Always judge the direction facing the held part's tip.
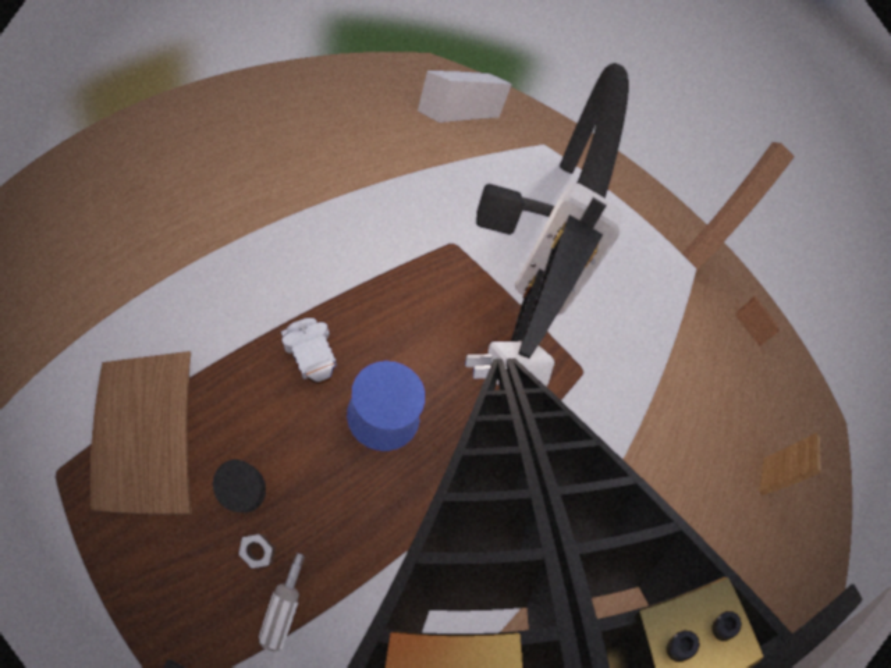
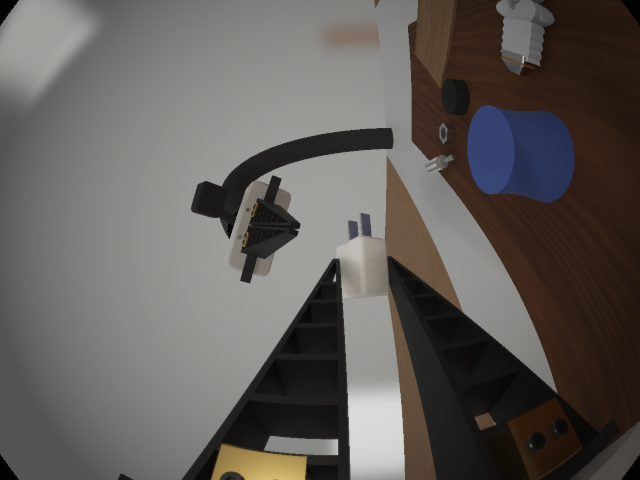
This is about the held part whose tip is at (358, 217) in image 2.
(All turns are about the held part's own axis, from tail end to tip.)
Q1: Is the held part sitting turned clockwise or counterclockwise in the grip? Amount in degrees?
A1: Counterclockwise, 30 degrees

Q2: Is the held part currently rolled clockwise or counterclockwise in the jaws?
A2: Counterclockwise
